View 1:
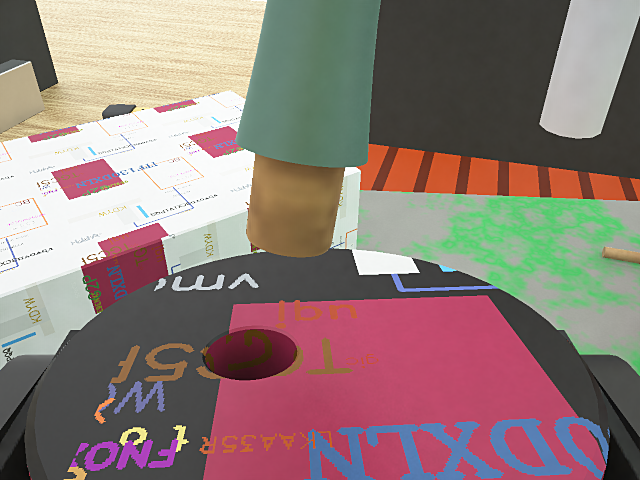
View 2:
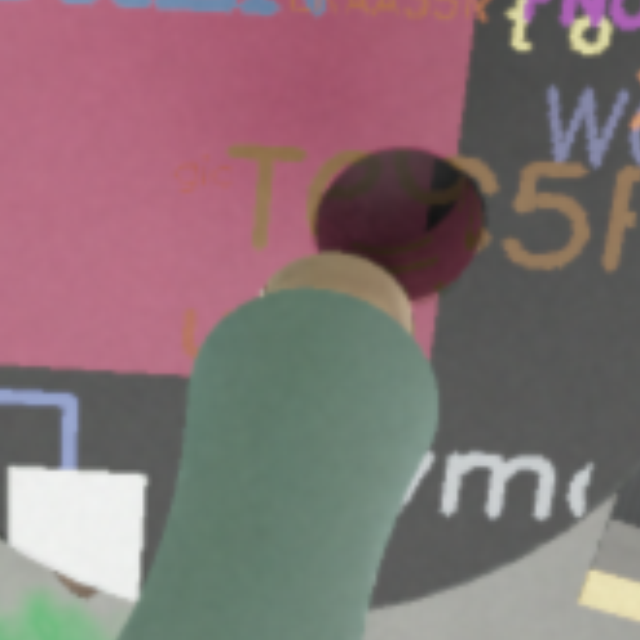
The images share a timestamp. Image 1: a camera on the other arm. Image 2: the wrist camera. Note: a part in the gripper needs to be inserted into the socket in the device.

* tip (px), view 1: (288, 240)
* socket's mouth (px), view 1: (251, 350)
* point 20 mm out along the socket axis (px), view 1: (238, 140)
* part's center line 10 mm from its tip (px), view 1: (305, 127)
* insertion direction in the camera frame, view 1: [0.01, 0.93, 0.38]
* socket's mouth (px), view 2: (398, 228)
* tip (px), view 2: (334, 323)
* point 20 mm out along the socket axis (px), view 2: (433, 406)
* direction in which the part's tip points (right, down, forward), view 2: [0.21, -0.47, 0.86]
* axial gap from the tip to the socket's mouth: 10.9 mm
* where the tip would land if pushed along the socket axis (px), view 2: (324, 234)
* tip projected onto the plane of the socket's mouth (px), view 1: (291, 345)
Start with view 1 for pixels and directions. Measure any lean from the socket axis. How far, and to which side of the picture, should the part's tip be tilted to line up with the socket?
10° to the right
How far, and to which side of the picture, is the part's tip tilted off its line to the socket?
10° to the left
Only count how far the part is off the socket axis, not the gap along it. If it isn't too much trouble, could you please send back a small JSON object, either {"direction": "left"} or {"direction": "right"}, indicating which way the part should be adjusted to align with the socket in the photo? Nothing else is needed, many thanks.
{"direction": "left"}
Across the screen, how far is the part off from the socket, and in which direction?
3.8 mm to the right
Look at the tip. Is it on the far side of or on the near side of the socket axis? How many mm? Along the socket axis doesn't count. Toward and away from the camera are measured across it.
0.4 mm to the far side
